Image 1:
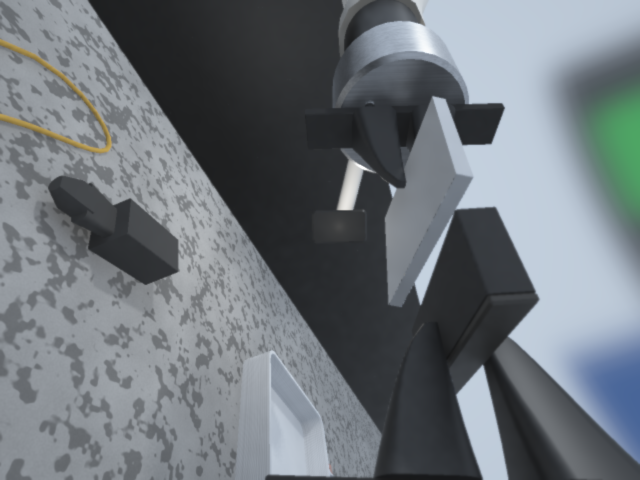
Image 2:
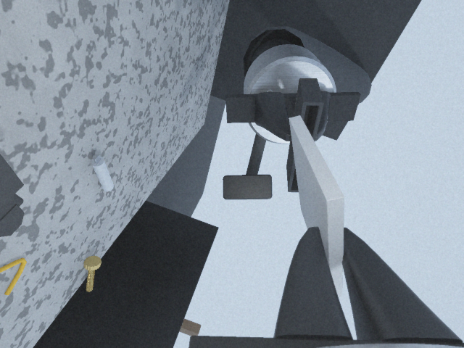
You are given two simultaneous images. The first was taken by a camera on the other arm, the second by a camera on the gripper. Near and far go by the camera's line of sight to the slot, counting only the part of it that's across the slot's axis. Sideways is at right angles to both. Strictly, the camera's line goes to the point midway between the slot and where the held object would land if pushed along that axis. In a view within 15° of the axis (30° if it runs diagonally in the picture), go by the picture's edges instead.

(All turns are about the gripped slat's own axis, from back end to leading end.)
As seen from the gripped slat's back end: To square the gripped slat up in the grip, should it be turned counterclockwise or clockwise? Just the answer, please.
Clockwise
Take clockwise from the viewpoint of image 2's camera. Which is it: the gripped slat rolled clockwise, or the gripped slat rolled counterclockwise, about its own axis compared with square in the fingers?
Counterclockwise
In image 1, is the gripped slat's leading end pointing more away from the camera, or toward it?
Toward
